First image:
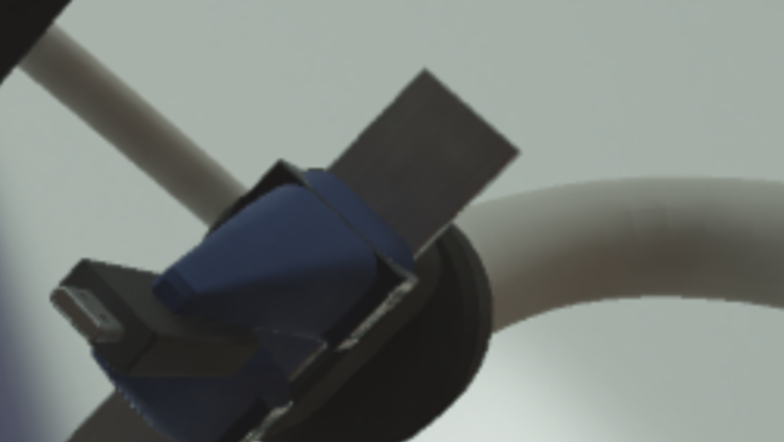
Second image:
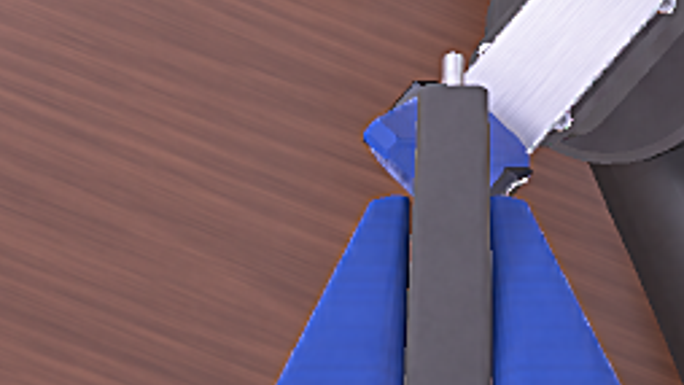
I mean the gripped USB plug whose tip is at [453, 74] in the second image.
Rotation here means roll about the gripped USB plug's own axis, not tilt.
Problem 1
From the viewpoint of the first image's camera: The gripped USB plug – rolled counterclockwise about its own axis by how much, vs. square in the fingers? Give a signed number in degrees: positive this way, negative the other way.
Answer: 1
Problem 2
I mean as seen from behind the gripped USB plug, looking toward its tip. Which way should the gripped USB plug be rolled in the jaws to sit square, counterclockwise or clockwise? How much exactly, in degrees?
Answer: 1 degree counterclockwise
